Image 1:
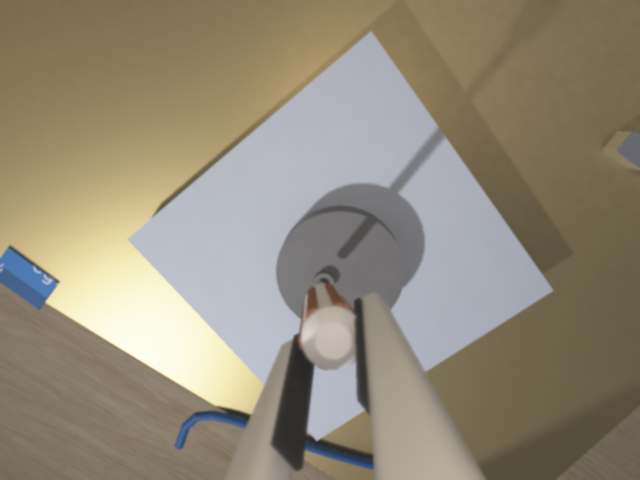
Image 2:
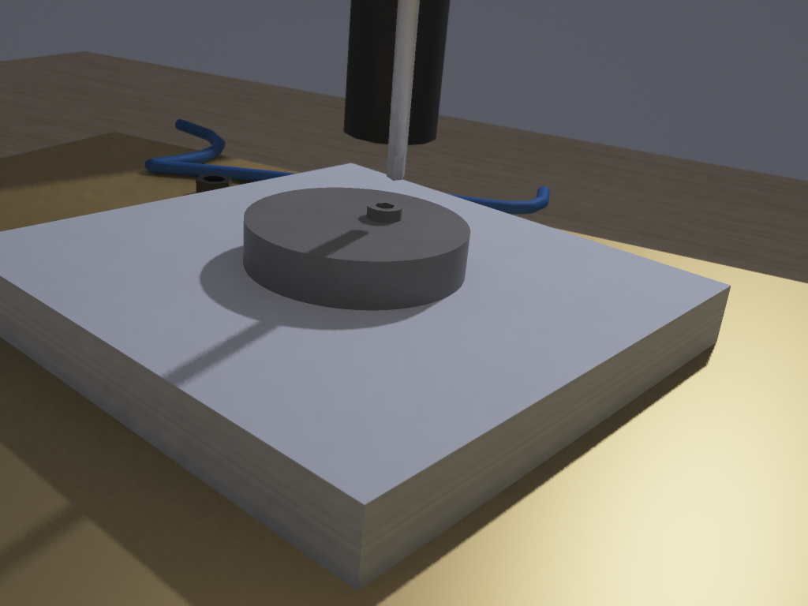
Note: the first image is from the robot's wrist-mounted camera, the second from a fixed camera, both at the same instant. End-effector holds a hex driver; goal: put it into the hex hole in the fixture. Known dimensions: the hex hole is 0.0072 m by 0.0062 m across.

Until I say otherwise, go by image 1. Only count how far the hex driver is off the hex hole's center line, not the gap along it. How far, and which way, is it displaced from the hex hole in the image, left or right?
2.6 mm left
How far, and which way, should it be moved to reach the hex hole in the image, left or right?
2.6 mm right
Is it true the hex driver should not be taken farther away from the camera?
No
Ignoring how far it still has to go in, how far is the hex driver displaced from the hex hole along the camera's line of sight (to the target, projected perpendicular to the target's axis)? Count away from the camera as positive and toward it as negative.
-2.5 mm
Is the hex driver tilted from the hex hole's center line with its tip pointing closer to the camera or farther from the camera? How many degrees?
farther, 18.9 deg
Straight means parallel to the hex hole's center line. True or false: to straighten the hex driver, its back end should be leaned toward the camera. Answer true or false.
false
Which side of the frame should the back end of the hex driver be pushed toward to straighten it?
Left
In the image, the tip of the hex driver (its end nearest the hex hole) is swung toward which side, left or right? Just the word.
left
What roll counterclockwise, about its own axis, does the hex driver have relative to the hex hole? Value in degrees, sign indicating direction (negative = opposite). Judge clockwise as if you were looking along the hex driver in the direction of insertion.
-3.5
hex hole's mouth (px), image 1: [323, 282]
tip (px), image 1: [319, 286]
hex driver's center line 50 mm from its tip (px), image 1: [321, 295]
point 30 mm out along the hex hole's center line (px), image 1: [321, 305]
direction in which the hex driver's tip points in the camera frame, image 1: [-0.04, 0.05, 1.00]
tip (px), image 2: [395, 176]
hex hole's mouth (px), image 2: [384, 205]
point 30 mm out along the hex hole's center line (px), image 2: [391, 119]
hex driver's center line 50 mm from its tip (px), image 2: [405, 37]
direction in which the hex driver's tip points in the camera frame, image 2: [-0.07, 0.73, 0.68]
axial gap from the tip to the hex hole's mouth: 11.3 mm
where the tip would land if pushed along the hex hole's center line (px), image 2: [392, 208]
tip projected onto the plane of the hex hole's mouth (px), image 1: [319, 278]
